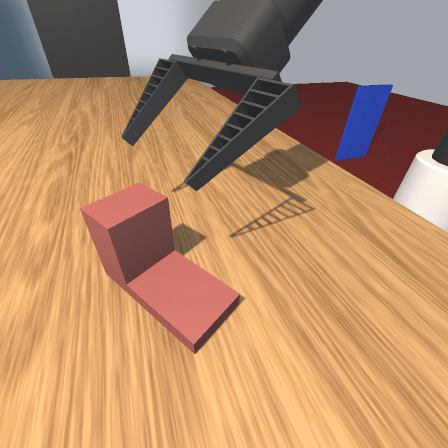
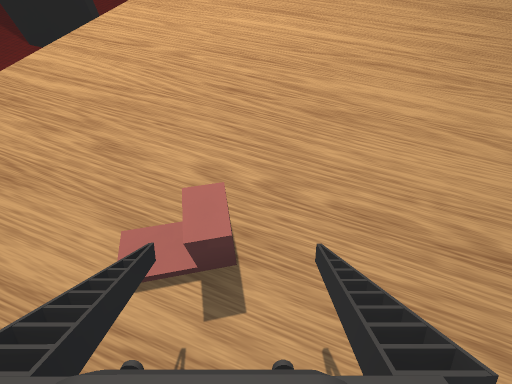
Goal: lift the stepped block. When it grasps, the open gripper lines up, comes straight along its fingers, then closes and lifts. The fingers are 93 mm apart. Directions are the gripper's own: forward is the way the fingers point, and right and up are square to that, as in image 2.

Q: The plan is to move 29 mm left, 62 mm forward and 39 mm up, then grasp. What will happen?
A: The fingers miss it, and close on air.
